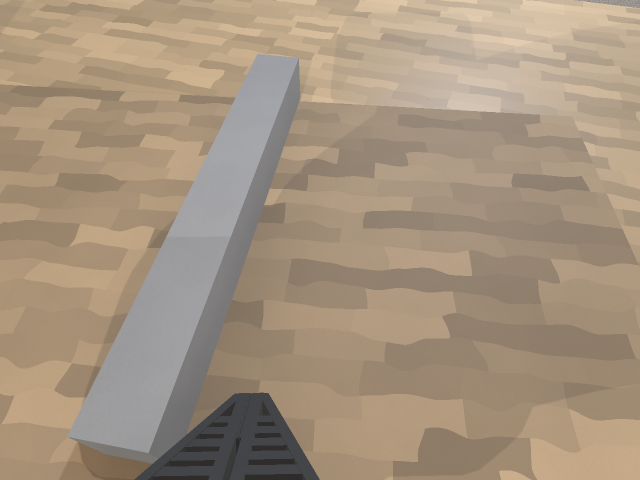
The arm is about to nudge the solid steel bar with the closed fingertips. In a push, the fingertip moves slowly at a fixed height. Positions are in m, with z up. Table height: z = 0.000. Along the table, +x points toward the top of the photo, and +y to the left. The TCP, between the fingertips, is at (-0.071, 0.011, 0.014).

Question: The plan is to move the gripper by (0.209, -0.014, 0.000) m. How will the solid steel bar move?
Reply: It slides along with almost no turn.
